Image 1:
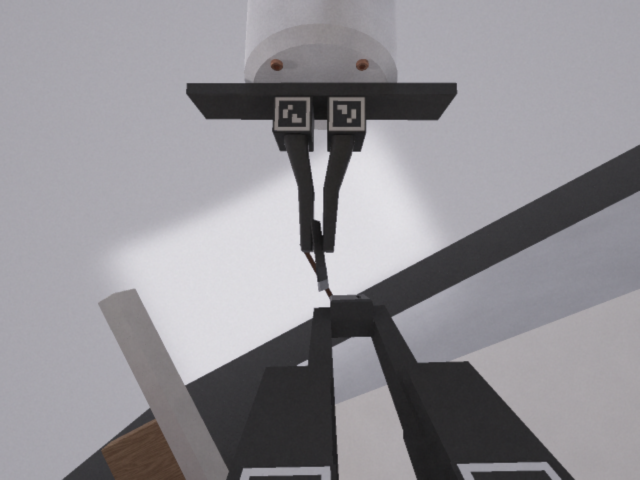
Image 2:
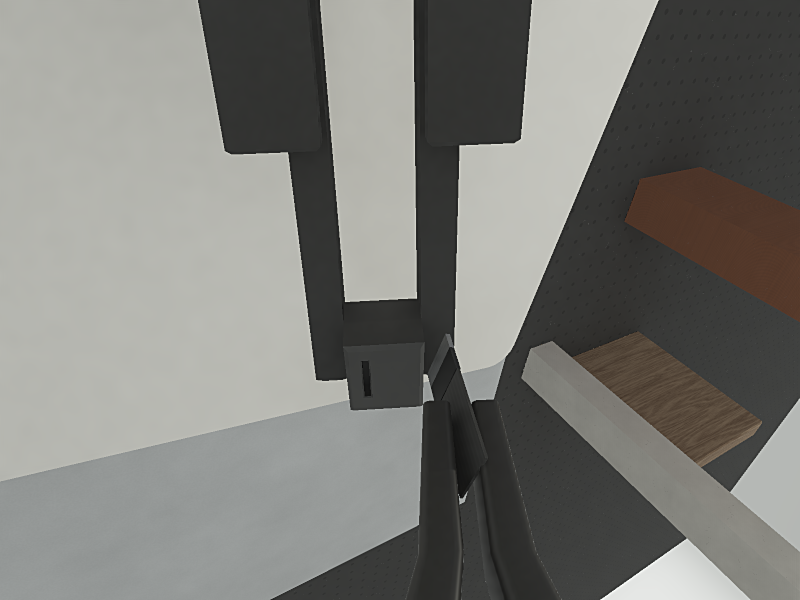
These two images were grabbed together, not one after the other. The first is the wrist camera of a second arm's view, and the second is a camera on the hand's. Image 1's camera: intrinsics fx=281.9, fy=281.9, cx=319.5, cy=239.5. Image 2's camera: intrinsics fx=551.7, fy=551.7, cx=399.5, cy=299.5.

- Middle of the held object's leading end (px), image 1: (324, 289)
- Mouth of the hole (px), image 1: (358, 296)
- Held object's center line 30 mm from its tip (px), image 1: (315, 221)
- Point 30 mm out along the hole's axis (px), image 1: (355, 234)
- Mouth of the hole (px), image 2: (366, 380)
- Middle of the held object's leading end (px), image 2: (438, 354)
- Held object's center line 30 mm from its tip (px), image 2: (472, 475)
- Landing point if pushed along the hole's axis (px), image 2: (435, 338)
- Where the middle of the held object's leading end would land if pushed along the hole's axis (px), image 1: (324, 301)

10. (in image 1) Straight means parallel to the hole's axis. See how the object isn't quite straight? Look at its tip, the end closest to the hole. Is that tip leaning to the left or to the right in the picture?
Right

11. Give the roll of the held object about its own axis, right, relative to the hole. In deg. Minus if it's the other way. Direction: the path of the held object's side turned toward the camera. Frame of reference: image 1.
-17

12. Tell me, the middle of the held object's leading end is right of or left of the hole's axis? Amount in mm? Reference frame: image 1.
Left, 16 mm

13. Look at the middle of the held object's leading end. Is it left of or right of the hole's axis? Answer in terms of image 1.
Left

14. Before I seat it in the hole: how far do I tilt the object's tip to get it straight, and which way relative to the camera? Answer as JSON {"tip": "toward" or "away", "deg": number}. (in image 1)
{"tip": "toward", "deg": 2}

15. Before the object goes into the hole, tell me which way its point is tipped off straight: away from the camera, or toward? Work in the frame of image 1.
Away

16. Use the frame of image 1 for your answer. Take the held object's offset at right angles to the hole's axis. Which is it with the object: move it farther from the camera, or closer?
Move it farther from the camera, 14 mm.

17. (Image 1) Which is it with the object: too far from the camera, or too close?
Too close to the camera, 14 mm.

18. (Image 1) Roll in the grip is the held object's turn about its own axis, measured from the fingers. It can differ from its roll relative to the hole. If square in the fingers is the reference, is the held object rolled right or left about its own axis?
Left

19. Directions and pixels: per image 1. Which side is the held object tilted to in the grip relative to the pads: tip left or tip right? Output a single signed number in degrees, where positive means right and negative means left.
8

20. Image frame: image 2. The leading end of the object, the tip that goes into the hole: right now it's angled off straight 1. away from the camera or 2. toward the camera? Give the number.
1

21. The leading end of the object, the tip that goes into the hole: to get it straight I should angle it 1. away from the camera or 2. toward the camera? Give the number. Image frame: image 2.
2

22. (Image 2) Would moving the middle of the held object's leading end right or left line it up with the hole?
Left

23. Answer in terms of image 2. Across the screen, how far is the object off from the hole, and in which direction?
17 mm to the right
